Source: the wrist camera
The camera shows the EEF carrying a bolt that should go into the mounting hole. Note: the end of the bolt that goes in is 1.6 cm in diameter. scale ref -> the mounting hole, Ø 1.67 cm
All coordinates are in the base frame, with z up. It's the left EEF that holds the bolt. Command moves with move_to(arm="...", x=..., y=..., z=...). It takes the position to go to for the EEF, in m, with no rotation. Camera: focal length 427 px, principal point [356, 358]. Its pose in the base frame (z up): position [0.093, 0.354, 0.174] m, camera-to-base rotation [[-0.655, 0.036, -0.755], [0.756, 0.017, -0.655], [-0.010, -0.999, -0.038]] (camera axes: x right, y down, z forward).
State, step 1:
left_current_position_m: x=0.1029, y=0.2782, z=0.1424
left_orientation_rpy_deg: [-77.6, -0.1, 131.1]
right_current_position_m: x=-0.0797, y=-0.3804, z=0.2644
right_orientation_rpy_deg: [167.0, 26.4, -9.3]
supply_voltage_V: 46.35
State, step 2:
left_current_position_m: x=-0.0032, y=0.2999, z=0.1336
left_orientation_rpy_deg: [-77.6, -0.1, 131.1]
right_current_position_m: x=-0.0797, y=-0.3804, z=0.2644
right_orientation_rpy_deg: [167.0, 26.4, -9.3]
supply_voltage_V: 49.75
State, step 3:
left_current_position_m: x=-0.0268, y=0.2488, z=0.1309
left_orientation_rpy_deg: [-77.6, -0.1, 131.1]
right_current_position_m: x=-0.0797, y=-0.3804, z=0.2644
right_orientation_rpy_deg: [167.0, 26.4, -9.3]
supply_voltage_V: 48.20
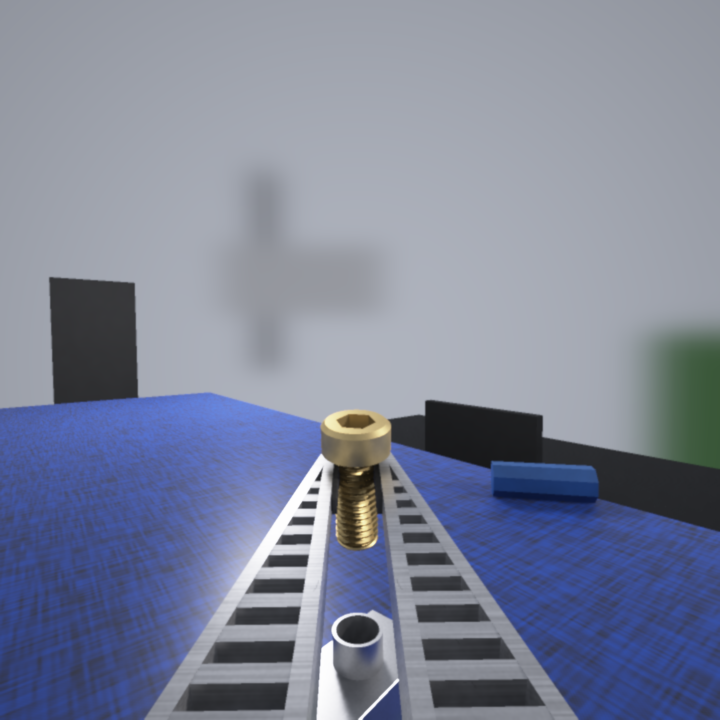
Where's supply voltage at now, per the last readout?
48.20 V
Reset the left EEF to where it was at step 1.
move_to(arm="left", x=0.1029, y=0.2782, z=0.1424)
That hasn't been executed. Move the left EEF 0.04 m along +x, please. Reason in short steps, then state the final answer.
Now at x=-0.0268, y=0.2488, z=0.1309
Move by x=0.0400, y=0.0000, z=0.0000
x: -0.0268 + 0.0400 = 0.0132
y: 0.2488 + 0.0000 = 0.2488
z: 0.1309 + 0.0000 = 0.1309
So: move_to(arm="left", x=0.0132, y=0.2488, z=0.1309)
